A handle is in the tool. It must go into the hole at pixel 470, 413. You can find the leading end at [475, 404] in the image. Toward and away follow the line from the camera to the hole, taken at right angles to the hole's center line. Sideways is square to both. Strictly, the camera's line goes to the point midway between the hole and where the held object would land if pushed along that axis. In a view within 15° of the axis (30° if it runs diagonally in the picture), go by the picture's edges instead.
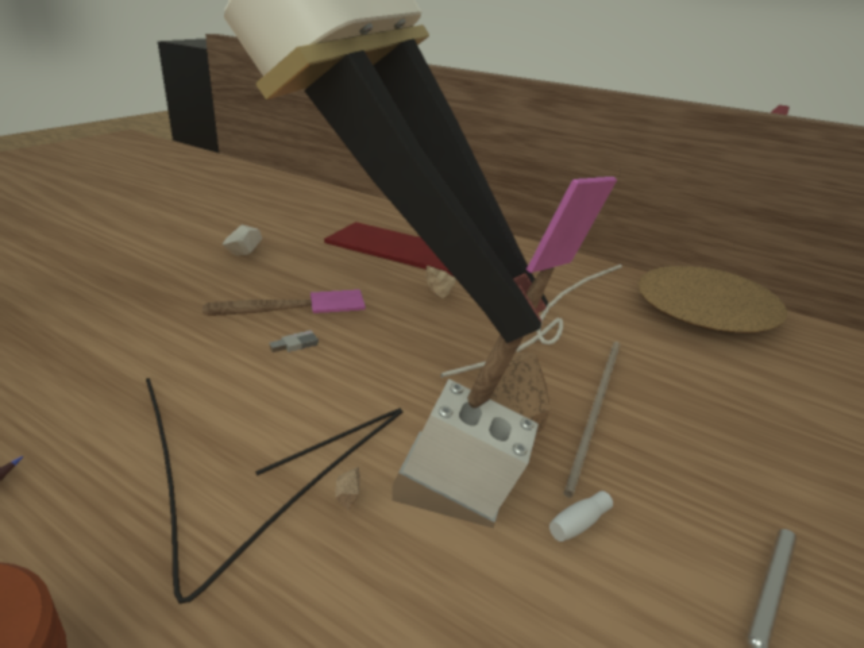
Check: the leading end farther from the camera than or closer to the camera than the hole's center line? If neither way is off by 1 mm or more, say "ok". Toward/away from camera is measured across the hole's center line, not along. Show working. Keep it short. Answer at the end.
Leading end at [475, 404], hole at [470, 413]
Gap along the axis ≈ 0.9 mm
Pushed straight in, it lands at [474, 405]
Its miss has a component of 9.5 px farther from the camera
Scale that way ≈ 1.32 px/mm
Offset = 9.5 / 1.32 = 7.2 mm
Final answer: Farther

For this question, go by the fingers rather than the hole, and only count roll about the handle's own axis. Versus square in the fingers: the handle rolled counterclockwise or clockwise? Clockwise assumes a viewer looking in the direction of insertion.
Clockwise

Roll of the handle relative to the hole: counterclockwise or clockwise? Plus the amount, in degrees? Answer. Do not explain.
27° clockwise
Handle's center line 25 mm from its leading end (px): [496, 365]
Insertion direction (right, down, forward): [-0.34, 0.77, 0.54]
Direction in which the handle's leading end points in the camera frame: [-0.34, 0.77, 0.54]
